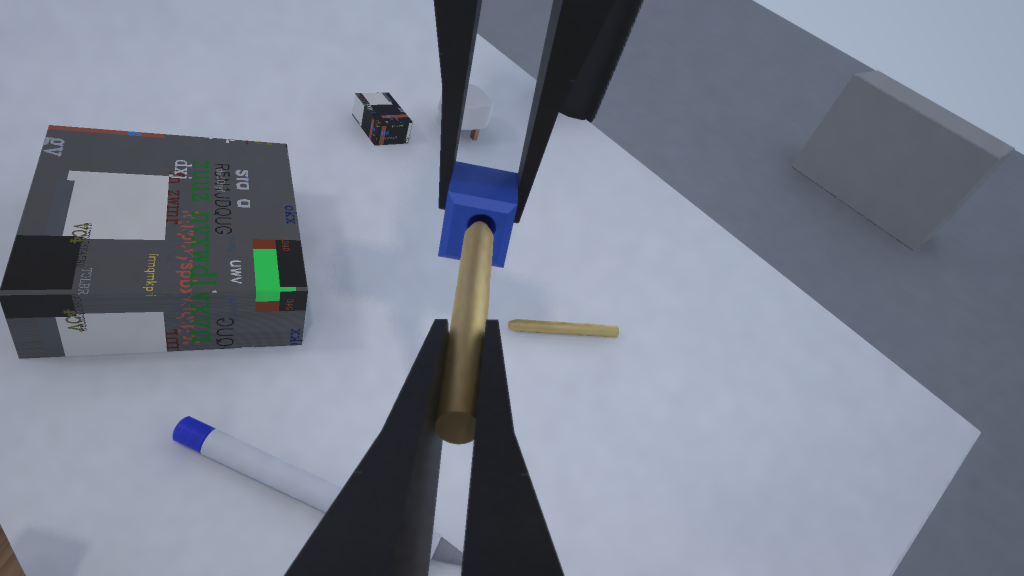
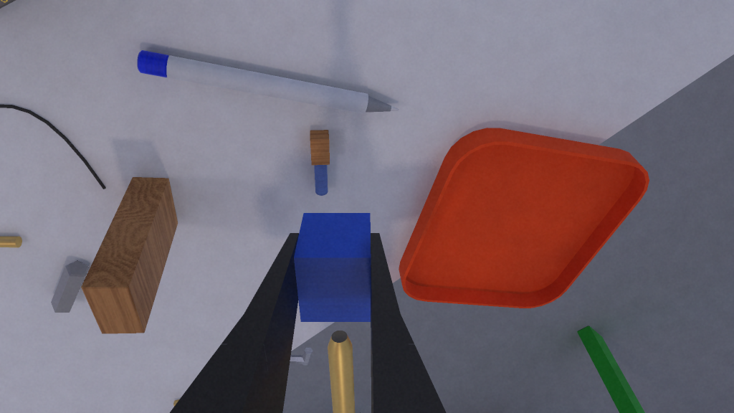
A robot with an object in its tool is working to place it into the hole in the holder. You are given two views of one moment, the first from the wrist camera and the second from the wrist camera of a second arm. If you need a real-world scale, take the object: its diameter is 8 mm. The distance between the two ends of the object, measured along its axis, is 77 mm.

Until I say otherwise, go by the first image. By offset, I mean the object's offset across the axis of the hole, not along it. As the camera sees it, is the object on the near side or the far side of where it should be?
the near side

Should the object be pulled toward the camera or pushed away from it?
pushed

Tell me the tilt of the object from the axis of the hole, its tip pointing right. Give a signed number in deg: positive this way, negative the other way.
-1
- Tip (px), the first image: (479, 229)
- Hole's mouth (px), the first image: (481, 228)
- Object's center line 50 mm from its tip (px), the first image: (467, 336)
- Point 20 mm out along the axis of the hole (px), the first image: (476, 262)
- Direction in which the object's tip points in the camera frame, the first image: [0.01, -0.53, 0.85]
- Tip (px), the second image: (339, 336)
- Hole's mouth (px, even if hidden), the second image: (341, 306)
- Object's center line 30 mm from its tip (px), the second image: (343, 395)
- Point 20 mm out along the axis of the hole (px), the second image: (342, 350)
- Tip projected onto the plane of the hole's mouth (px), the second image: (338, 316)
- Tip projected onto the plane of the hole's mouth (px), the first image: (481, 215)
